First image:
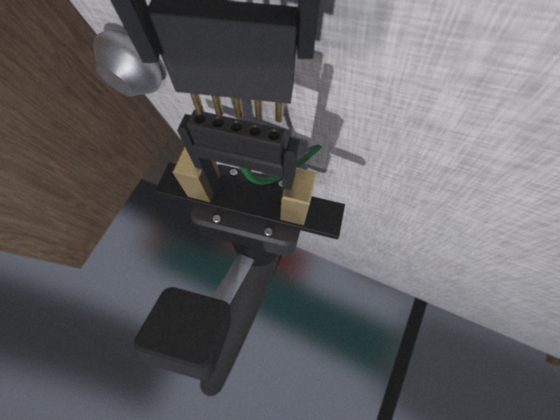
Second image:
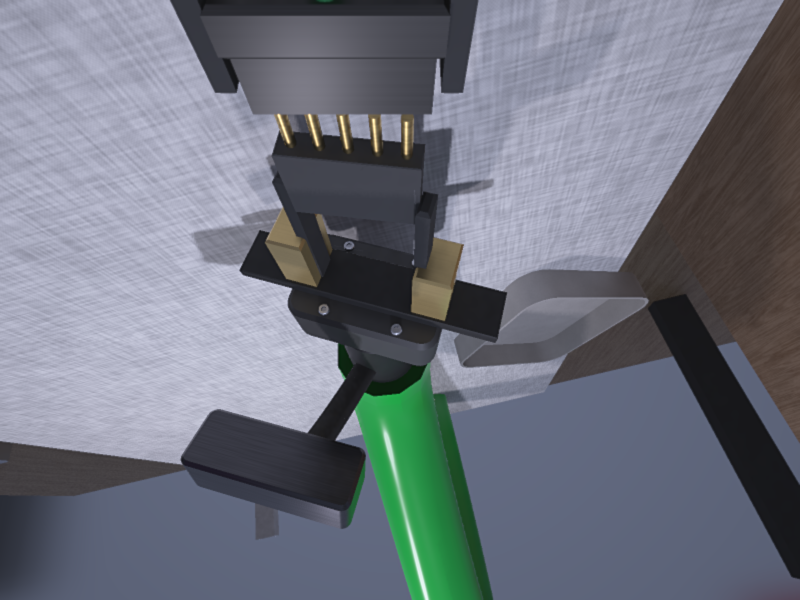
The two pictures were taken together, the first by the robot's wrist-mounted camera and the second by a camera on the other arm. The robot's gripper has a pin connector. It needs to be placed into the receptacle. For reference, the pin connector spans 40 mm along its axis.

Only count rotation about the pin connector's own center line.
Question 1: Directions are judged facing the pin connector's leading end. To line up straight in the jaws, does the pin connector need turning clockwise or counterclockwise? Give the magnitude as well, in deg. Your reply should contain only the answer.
clockwise, 8.9°
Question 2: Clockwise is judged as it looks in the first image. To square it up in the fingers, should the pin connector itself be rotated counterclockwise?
yes
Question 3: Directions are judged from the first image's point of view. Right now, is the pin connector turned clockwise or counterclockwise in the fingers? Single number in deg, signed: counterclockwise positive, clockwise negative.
-8.9
